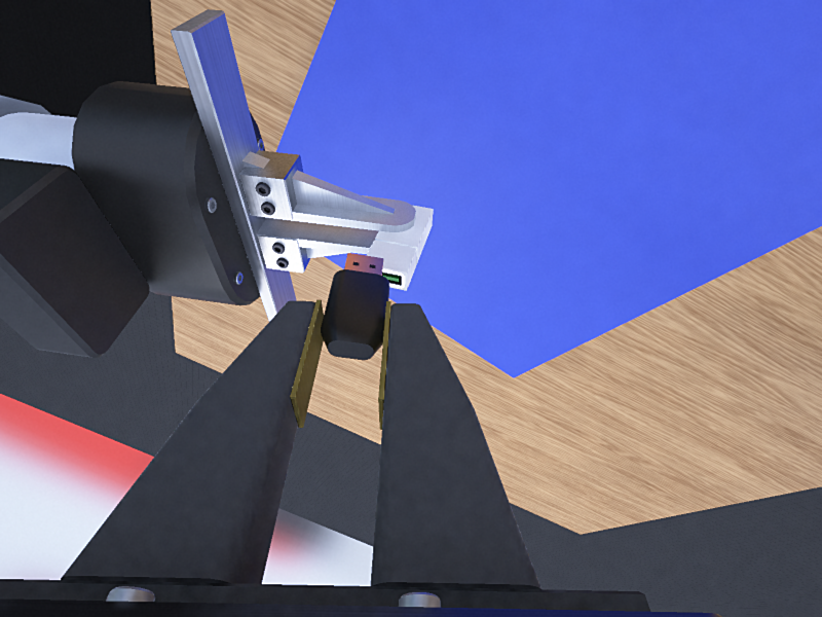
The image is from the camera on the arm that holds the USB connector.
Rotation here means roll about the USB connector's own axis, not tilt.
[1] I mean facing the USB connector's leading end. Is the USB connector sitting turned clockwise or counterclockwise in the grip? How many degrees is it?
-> Counterclockwise, 9°
